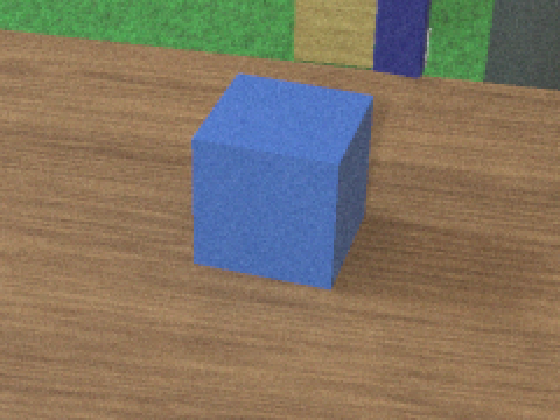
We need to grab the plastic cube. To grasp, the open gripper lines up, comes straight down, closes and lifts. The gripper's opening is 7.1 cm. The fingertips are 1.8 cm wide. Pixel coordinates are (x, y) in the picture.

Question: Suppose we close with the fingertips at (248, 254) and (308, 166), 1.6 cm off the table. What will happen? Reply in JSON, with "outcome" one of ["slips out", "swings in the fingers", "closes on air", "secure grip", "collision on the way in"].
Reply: {"outcome": "secure grip"}
